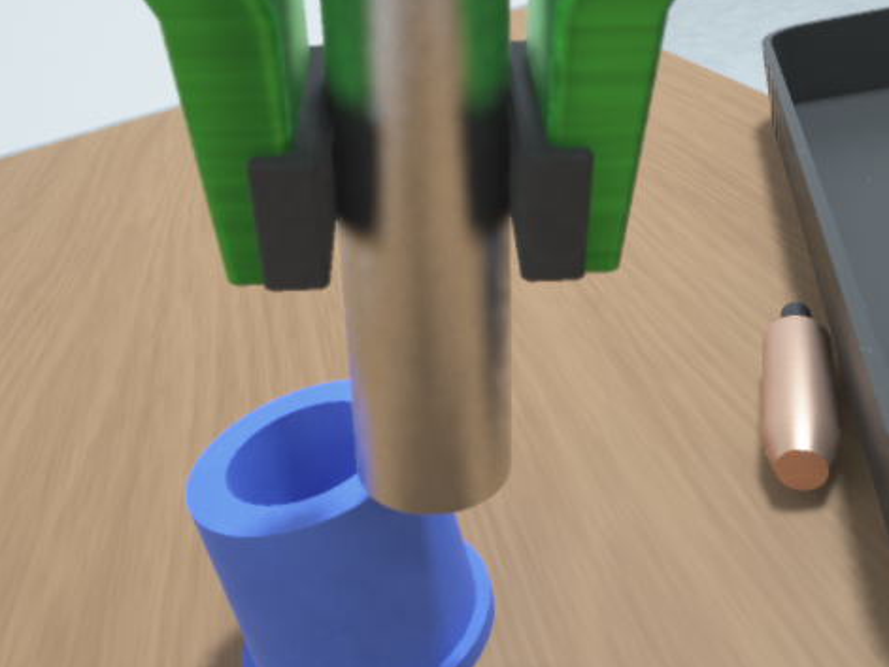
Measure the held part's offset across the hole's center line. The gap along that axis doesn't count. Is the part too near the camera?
Yes
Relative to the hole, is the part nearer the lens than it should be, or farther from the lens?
Nearer
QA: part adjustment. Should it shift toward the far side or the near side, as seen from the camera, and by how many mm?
Far side, 19.7 mm
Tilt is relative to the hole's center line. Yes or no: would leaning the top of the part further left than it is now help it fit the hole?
yes
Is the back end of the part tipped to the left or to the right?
right
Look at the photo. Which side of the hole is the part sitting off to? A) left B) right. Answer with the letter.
B
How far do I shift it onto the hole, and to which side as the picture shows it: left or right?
14.7 mm to the left
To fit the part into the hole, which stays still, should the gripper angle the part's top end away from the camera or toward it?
Angle the top end 5.6 degrees away from the camera.
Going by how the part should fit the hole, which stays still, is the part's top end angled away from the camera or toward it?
The top end is angled 5.6 degrees toward the camera.
